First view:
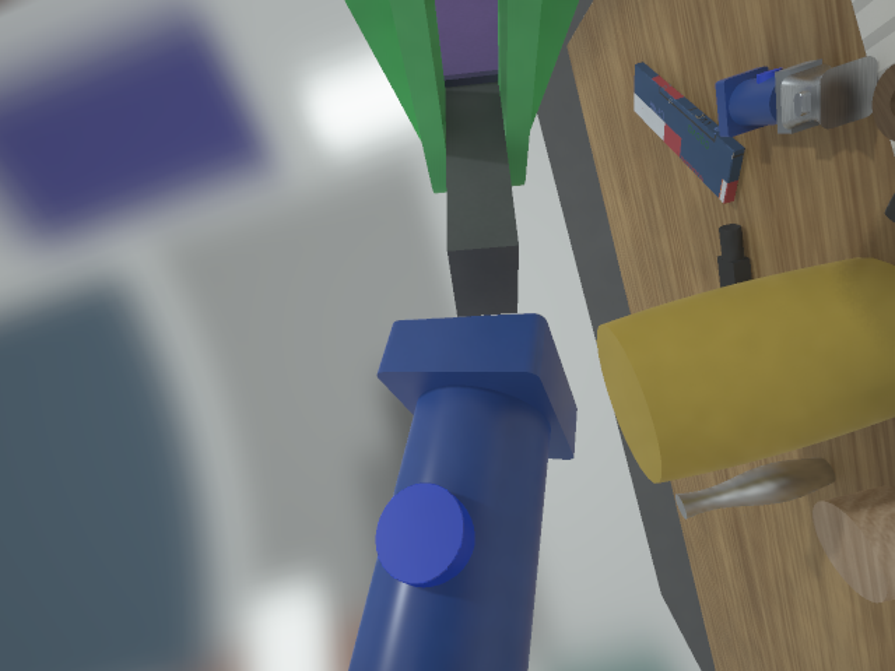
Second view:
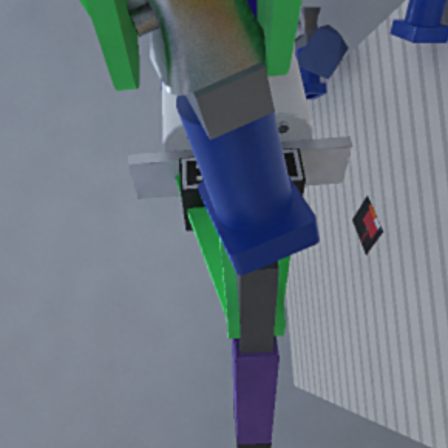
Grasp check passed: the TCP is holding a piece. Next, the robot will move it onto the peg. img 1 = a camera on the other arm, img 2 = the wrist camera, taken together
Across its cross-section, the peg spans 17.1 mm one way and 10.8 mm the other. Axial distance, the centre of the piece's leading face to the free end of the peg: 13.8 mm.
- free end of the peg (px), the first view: [485, 284]
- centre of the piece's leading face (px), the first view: [492, 368]
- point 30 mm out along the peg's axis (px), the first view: [497, 462]
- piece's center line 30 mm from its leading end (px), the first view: [455, 580]
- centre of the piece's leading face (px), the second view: [259, 222]
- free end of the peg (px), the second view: [256, 246]
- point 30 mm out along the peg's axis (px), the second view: [258, 166]
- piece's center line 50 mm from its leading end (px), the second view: [210, 57]
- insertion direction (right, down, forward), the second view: [0.11, 0.65, 0.75]
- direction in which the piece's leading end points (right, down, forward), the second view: [0.31, 0.61, 0.72]
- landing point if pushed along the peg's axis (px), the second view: [258, 256]
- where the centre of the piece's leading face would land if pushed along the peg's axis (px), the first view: [487, 298]
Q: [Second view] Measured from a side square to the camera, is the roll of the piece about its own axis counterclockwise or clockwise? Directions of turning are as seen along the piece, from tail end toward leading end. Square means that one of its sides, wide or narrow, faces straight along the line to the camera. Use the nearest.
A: counterclockwise
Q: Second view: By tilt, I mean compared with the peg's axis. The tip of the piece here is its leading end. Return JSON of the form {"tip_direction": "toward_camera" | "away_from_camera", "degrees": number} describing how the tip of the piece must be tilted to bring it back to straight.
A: {"tip_direction": "toward_camera", "degrees": 2}
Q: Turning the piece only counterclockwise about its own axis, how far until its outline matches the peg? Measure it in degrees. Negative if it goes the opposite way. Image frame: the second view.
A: -15
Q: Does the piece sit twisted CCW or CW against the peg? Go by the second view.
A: It sits twisted 15° CCW.
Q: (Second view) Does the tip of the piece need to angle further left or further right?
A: Further left
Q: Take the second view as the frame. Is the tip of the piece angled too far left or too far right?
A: Too far right
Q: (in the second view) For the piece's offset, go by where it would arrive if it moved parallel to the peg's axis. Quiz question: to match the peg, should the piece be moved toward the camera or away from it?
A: Away from it
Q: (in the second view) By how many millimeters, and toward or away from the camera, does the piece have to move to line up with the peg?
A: 3.7 mm away from the camera.
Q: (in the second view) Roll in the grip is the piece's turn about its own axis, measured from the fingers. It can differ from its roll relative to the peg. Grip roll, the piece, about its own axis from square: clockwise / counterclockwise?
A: counterclockwise
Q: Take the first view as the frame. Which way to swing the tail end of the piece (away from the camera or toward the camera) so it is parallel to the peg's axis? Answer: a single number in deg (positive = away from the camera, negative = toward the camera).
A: -1
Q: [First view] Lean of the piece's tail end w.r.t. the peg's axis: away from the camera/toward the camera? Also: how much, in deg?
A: away, 1°
